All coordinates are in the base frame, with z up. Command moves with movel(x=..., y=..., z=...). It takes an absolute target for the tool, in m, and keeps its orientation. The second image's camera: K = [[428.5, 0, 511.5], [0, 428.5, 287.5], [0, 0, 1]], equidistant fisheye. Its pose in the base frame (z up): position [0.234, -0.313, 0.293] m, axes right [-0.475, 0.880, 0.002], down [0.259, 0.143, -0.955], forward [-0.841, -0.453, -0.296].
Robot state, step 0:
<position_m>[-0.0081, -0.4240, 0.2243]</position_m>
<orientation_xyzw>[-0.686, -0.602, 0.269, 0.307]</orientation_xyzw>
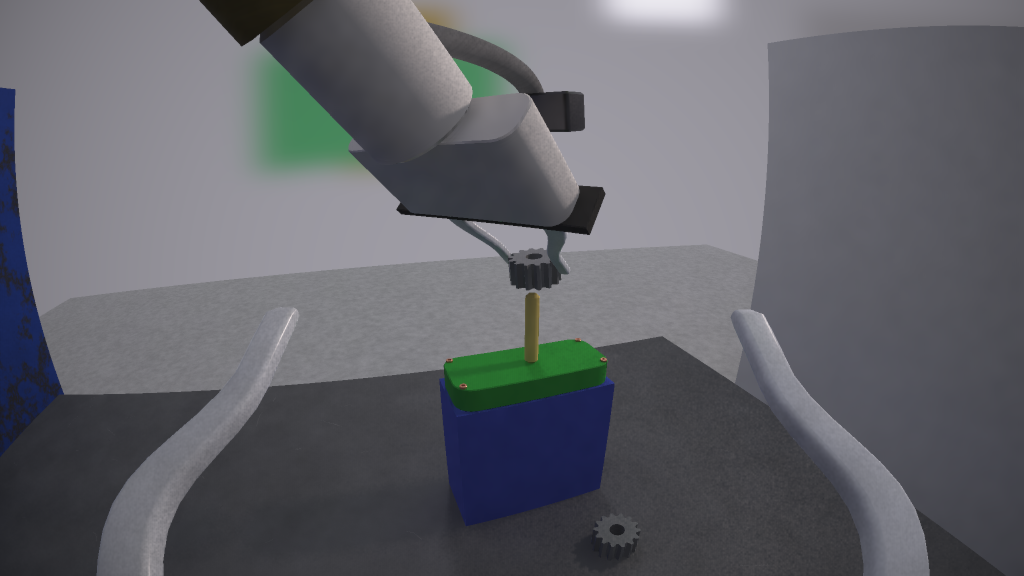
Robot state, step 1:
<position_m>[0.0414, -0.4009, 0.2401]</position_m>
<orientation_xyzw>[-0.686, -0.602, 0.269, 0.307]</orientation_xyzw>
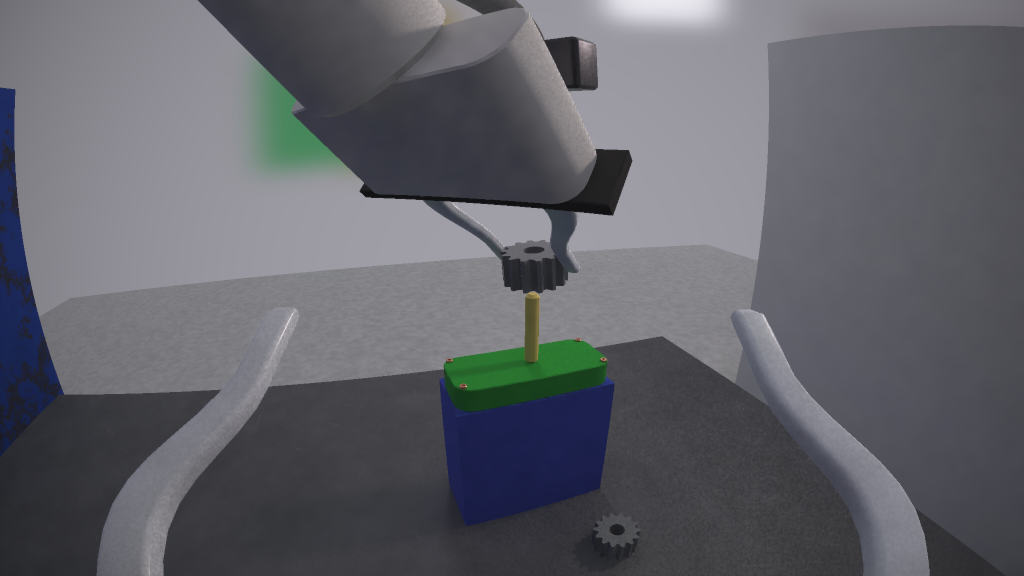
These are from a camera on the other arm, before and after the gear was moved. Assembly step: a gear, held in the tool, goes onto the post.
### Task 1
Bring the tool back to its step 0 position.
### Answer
movel(x=-0.0081, y=-0.4240, z=0.2243)
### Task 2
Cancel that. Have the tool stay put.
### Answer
movel(x=0.0414, y=-0.4009, z=0.2401)
